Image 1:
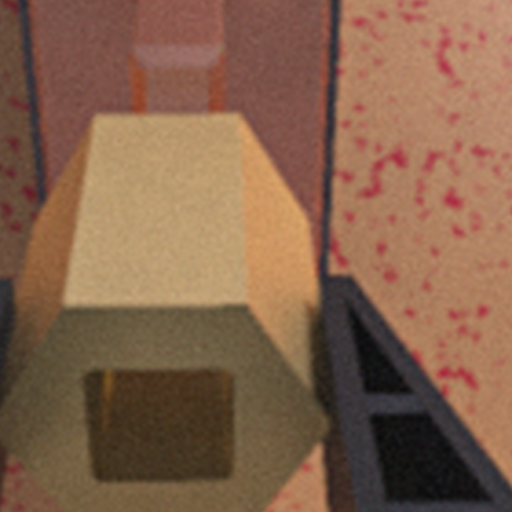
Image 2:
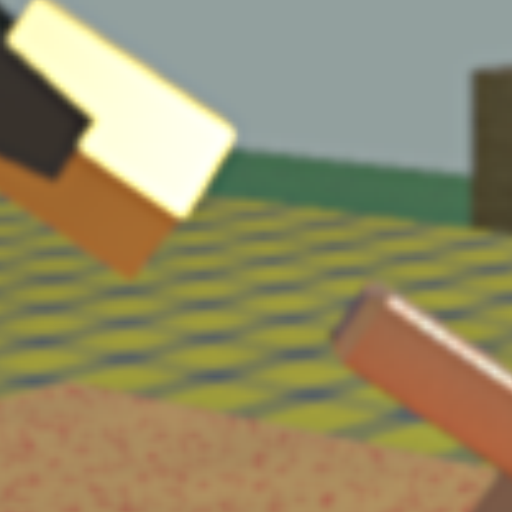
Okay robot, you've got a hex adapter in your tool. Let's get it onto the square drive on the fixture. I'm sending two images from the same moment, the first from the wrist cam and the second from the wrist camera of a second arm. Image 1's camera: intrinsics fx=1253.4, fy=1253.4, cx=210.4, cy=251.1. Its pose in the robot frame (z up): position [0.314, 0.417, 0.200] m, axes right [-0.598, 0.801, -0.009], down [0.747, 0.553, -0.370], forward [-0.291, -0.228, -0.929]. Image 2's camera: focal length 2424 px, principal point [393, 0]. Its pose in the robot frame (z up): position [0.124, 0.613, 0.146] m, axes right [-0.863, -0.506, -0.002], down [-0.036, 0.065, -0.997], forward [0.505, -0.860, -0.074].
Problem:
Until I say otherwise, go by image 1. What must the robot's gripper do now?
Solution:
It's lined up and straight, so guide it straight on.
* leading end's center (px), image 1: [171, 219]
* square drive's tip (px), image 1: [177, 96]
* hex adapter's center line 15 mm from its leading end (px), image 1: [165, 324]
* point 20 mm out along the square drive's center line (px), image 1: [172, 197]
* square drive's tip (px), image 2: [349, 314]
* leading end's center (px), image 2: [181, 200]
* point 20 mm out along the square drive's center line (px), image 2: [207, 218]
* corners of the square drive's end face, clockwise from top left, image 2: [365, 280], [372, 293], [333, 349], [327, 335]
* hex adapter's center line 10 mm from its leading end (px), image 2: [108, 151]
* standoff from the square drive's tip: 24 mm
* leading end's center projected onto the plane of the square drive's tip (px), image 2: [349, 314]
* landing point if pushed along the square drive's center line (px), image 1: [177, 96]
